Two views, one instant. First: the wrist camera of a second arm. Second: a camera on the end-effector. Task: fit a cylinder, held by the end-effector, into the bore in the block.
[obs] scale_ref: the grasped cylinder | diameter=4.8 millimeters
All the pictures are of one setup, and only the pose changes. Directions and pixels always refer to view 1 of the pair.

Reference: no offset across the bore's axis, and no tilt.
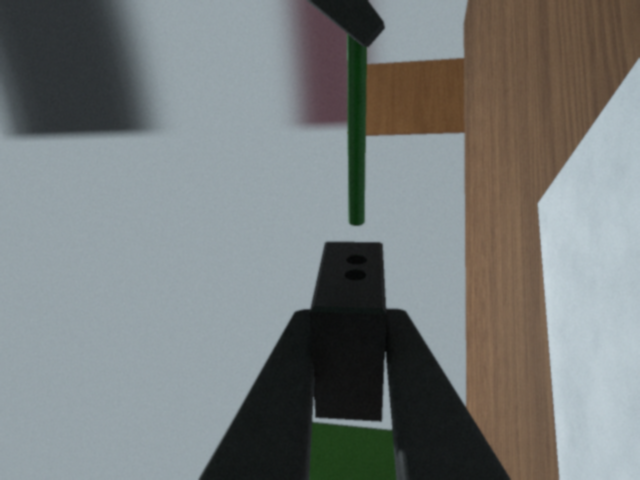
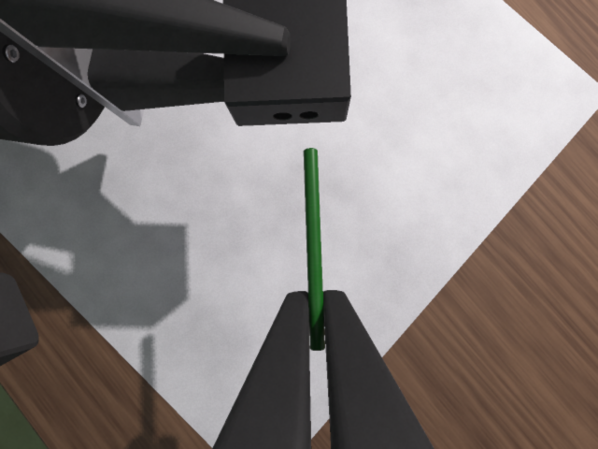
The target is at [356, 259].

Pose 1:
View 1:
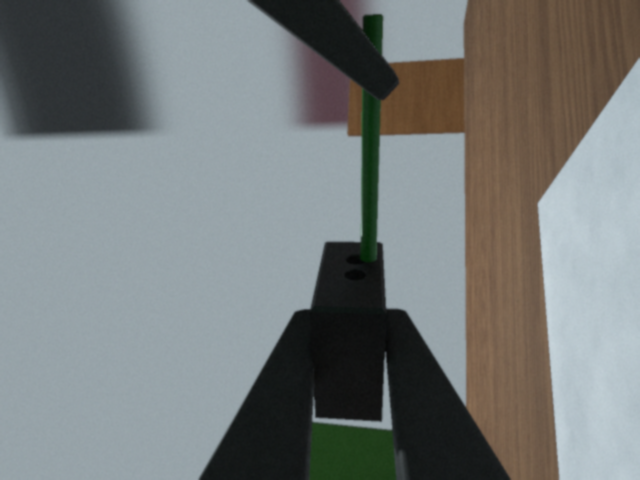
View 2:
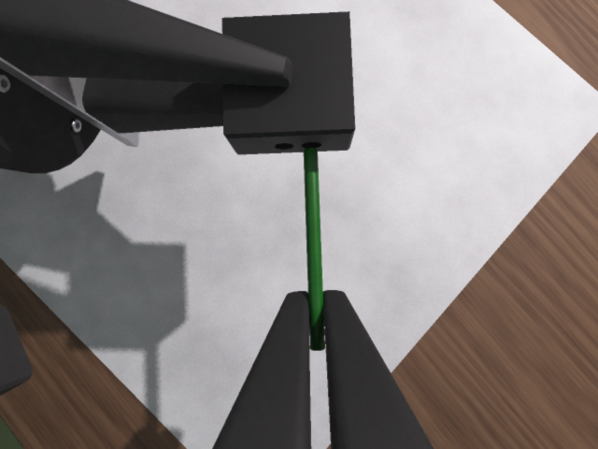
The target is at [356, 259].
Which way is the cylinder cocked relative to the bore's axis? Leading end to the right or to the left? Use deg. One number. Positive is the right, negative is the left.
0

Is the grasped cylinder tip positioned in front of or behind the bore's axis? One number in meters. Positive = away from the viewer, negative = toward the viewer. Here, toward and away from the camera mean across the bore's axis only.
-0.0005

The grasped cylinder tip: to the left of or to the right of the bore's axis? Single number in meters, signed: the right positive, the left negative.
0.0036

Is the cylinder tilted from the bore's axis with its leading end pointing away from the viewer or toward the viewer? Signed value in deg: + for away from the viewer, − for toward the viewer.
0

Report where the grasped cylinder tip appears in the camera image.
[368, 259]

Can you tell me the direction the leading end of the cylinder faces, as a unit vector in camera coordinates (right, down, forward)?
[0.03, 0.90, 0.44]
